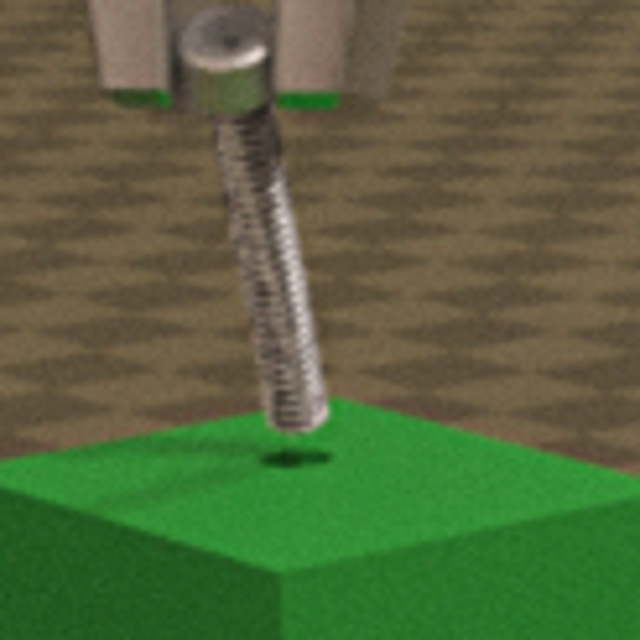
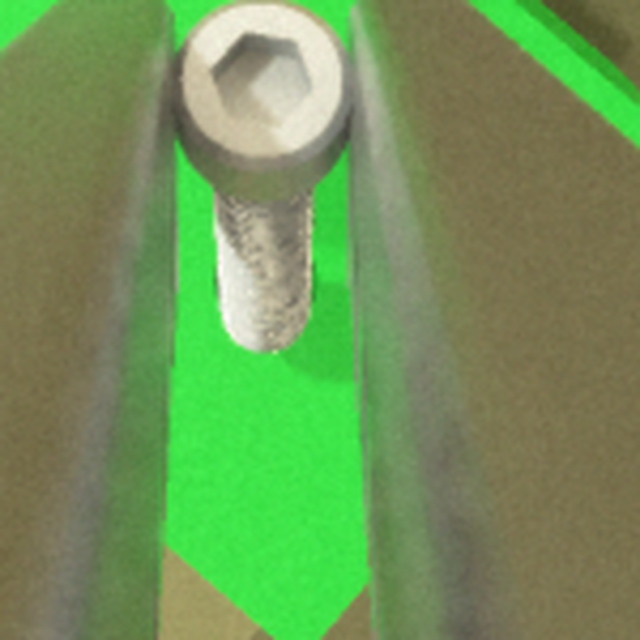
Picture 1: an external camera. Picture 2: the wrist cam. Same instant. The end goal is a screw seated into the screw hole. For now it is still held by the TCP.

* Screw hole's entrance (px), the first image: (295, 458)
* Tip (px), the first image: (297, 416)
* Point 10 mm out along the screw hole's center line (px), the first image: (292, 352)
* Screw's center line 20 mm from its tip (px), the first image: (267, 251)
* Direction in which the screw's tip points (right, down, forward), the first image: [0.07, 0.82, 0.57]
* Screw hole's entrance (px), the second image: (265, 281)
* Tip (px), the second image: (265, 310)
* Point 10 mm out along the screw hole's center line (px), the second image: (266, 320)
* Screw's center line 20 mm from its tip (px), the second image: (263, 224)
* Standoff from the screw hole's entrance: 3.8 mm
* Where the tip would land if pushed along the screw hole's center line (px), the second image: (264, 296)
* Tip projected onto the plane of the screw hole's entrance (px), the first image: (298, 456)

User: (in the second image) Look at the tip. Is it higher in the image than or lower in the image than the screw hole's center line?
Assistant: Lower

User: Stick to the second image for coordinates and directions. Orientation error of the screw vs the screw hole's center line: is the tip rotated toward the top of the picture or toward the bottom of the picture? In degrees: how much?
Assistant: 29 deg down

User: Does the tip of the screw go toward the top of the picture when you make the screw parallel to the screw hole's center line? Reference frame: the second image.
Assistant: Yes
